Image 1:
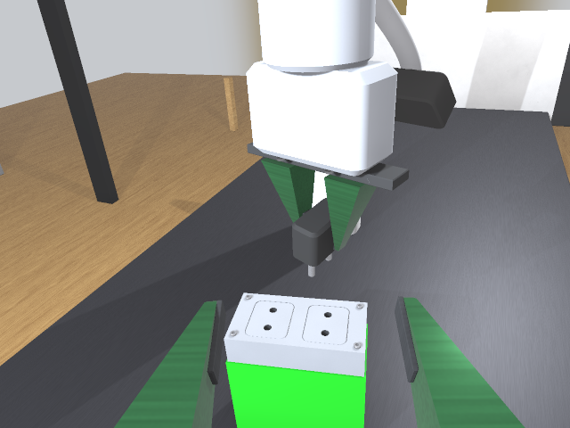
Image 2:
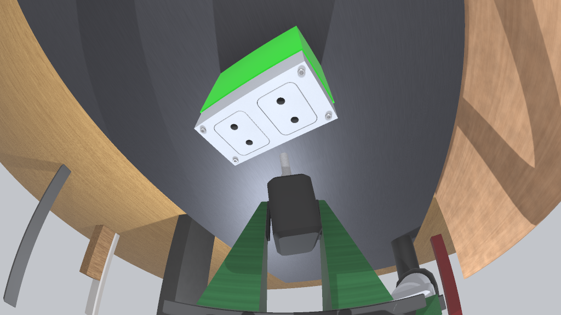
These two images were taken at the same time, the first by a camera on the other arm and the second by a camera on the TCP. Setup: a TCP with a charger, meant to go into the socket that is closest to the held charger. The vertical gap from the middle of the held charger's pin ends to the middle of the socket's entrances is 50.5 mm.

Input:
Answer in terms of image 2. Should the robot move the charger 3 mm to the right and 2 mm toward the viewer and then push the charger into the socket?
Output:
No. Tilt the charger's rear end 8 deg to the left and 7 deg toward the viewer, pivoting on its tip. Roll it 30 deg anticlockwise, as seen from its rear end. Then make that move, and slide it straight in.

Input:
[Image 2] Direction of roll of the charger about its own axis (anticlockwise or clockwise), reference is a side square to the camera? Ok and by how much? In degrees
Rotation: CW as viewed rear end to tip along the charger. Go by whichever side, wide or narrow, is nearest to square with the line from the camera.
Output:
Clockwise, 4 deg
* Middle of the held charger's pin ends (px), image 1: [320, 266]
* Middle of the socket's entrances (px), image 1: [326, 323]
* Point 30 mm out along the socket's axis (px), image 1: [325, 291]
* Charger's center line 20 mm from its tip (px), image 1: [320, 244]
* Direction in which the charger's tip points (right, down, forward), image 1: [0.04, 0.78, 0.62]
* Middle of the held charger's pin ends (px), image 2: [284, 165]
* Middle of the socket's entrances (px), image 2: [287, 110]
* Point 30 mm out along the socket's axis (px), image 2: [288, 138]
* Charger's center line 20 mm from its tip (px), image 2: [289, 197]
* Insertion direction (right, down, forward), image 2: [0.01, -0.71, 0.70]
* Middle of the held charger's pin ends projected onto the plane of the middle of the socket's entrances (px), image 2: [283, 113]
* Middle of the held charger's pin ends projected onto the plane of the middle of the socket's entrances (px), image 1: [321, 323]

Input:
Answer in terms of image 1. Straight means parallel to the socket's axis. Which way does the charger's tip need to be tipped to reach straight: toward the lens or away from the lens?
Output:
Toward the lens, by 10°.

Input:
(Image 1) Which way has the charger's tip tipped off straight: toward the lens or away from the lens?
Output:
Away from the lens, by 10°.
